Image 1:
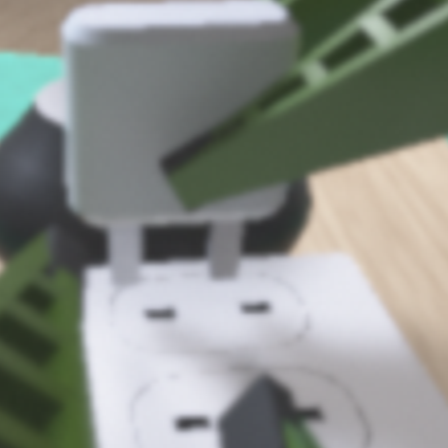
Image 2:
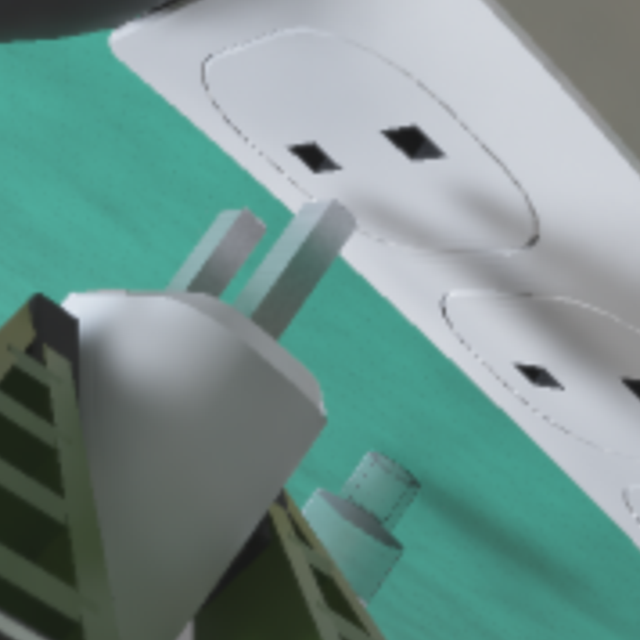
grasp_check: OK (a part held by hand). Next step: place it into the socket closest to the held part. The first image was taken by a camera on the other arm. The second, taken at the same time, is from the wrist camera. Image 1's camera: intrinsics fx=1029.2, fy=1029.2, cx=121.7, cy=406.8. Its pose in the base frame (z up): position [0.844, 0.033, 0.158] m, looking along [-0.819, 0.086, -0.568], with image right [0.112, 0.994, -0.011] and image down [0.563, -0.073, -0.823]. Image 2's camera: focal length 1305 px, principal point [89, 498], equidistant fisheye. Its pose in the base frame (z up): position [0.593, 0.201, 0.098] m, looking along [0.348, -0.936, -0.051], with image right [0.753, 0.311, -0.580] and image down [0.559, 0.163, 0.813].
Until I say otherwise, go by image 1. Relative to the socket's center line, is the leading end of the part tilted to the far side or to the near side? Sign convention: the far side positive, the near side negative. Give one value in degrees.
0
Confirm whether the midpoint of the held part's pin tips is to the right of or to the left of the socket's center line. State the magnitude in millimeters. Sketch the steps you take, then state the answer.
Leading end at [173, 280], socket at [208, 310]
Gap along the axis ≈ 8.4 mm
Pushed straight in, it lands at [173, 313]
Its miss has a component of 35.2 px left
Scale that way ≈ 4.41 px/mm
Offset = 35.2 / 4.41 = 8.0 mm
Answer: Left, 8.0 mm
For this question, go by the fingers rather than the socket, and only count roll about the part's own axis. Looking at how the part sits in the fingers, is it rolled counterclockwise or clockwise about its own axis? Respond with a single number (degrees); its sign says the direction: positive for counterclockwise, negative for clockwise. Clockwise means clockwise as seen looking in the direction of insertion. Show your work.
Across its leading end, its midline runs from [110, 284] to [236, 277]
Square in the fingers, that would run from [110, 284] to [236, 277]
So it's rolled about 0°
Answer: 0
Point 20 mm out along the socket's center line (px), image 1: [211, 230]
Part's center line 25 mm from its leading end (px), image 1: [176, 173]
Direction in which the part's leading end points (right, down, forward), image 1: [0.01, 0.83, 0.56]
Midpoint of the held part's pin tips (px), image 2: [287, 213]
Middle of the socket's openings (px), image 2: [360, 151]
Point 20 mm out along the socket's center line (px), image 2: [260, 293]
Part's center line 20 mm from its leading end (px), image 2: [188, 352]
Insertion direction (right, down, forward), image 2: [0.58, -0.81, 0.05]
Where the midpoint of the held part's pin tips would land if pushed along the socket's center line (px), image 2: [327, 157]
